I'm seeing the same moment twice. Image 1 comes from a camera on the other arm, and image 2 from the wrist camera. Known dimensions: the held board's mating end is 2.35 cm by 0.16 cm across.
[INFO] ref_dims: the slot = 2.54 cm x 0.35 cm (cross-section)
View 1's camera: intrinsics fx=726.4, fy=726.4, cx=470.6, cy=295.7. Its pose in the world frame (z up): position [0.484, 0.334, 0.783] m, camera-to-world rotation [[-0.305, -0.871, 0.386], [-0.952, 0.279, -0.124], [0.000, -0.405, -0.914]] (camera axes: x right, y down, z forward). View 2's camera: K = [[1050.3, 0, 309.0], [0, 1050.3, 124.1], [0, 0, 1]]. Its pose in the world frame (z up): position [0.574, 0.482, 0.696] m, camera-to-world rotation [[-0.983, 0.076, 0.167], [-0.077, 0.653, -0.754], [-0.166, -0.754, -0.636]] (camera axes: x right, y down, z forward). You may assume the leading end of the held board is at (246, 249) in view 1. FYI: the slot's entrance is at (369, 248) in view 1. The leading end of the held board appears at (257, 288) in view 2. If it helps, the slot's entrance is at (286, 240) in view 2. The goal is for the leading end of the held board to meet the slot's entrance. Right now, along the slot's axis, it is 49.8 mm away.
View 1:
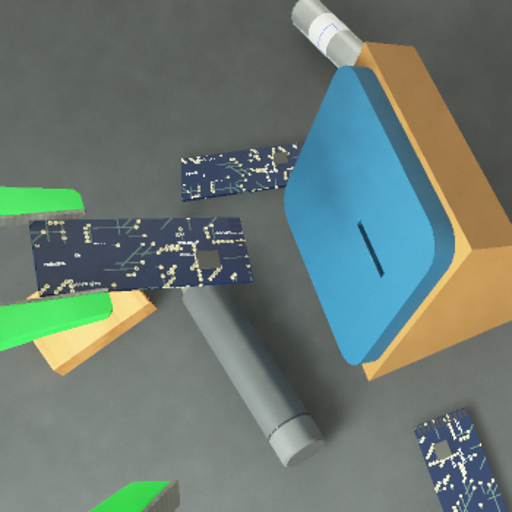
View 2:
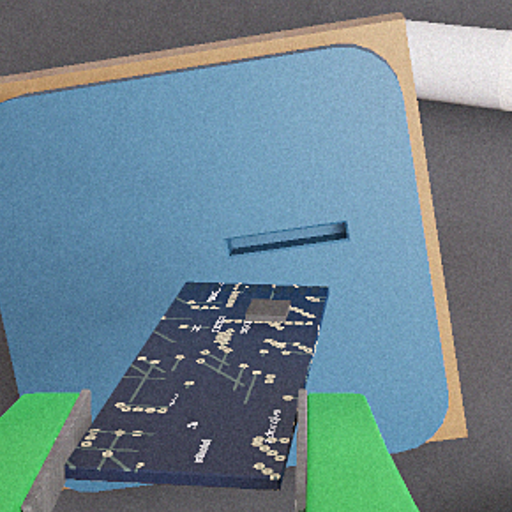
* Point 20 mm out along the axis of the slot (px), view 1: (321, 252)
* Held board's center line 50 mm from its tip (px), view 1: (77, 256)
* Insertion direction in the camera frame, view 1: [0.78, -0.12, 0.61]
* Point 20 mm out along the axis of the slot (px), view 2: (279, 268)
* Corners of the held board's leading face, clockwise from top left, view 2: (186, 281), (328, 286), (328, 295), (186, 290)
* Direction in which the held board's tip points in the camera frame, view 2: [0.10, -0.18, 0.98]
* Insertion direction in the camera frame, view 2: [0.05, -0.17, 0.98]
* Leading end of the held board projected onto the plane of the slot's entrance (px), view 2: (280, 211)
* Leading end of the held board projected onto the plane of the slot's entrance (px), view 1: (375, 238)
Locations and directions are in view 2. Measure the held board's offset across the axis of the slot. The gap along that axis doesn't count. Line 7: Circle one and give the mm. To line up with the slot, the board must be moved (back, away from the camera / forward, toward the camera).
Back, away from the camera, 6 mm
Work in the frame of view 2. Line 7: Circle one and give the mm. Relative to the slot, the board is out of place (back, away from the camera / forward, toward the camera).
Forward, toward the camera, 6 mm
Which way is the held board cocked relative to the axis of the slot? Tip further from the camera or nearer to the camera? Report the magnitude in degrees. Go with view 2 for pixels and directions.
Nearer, 1 degree
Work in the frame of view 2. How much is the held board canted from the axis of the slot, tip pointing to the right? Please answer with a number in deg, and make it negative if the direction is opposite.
3
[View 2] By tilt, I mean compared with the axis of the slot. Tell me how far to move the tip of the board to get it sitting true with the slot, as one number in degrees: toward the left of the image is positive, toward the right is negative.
3°
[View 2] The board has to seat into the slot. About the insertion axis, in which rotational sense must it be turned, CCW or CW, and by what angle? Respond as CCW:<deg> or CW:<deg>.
CCW:9
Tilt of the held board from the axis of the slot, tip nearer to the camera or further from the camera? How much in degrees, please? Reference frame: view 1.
Nearer, 2 degrees
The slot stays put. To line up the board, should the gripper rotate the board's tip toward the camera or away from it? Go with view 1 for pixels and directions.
Rotate the tip 2° away from the camera.
